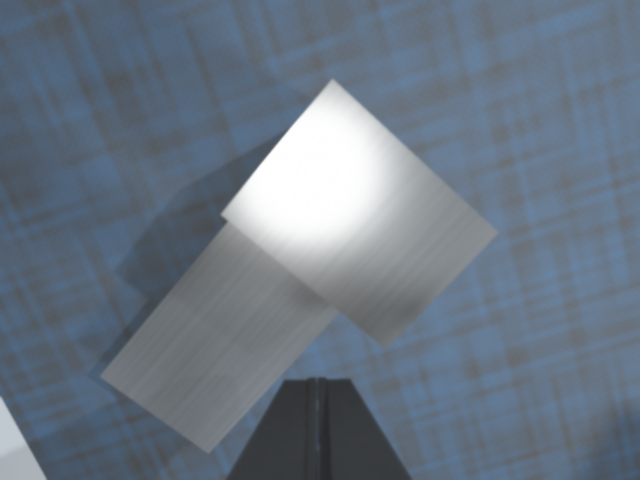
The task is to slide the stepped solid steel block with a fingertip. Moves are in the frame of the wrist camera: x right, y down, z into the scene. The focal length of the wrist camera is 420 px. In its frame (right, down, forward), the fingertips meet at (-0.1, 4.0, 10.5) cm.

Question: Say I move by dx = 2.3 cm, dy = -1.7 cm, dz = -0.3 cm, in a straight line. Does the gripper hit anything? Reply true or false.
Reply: true

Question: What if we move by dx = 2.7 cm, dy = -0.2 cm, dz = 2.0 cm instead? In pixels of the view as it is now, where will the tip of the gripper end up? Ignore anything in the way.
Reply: (407, 369)

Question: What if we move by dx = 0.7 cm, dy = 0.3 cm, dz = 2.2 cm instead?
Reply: (342, 383)

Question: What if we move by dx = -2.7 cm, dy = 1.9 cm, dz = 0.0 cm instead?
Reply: (210, 475)
